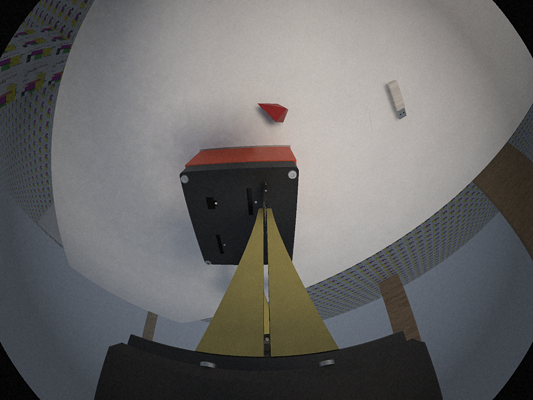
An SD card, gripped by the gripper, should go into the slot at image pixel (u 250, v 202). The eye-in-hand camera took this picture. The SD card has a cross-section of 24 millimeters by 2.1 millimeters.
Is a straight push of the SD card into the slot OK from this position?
Not yet. Tilt the SD card's rear end 2.8 degrees nearer to the camera, pivoting on its leading end. Shift the SD card 12.3 mm to the left and 8.8 mm further from the camera. Then push it straight in.

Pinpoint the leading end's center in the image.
(265, 195)

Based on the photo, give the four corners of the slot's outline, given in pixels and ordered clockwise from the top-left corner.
(246, 188), (251, 188), (253, 215), (248, 215)

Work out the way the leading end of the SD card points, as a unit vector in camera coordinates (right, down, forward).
[0.01, -0.54, 0.84]

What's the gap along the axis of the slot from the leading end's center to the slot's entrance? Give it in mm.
3.2 mm

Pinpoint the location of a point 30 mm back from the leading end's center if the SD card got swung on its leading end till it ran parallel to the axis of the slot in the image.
(266, 217)

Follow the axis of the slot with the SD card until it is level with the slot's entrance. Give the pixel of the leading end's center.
(265, 193)
